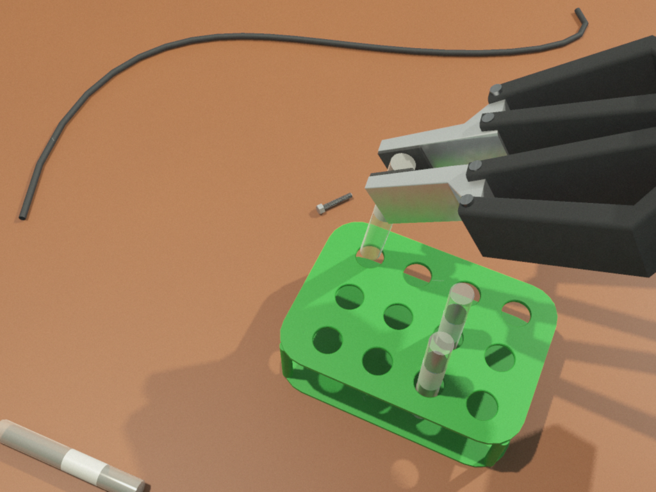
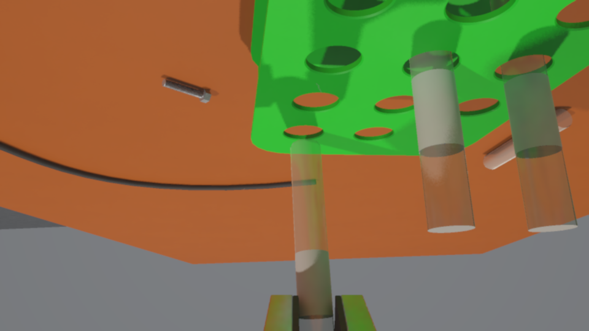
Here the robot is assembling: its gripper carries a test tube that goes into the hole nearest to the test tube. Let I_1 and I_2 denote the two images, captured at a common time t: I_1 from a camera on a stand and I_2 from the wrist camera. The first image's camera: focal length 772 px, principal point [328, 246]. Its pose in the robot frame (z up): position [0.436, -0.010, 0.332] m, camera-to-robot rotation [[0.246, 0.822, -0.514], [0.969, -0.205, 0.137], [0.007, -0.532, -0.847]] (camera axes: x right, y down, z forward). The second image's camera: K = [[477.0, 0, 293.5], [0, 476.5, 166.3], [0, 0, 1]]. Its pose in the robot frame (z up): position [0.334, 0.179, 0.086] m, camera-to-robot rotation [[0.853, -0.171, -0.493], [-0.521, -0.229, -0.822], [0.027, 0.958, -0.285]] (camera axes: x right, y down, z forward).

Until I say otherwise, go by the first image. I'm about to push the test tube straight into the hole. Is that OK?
No. Tilt the test tube's rear end 7° left and 2° farther from the camera, pivoting on its leading end. Then push it straight in.
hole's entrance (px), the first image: [369, 255]
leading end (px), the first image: [370, 252]
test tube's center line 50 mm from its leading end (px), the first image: [392, 192]
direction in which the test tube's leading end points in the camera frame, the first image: [-0.13, 0.48, 0.87]
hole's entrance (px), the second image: [303, 133]
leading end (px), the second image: [305, 145]
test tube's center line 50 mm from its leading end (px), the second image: [315, 309]
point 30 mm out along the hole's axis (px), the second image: [306, 227]
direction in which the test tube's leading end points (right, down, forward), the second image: [-0.04, -0.91, 0.41]
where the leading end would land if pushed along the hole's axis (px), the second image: [304, 133]
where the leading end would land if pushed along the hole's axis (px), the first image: [369, 256]
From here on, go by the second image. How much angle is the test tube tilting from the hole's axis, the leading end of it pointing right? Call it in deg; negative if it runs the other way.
-1
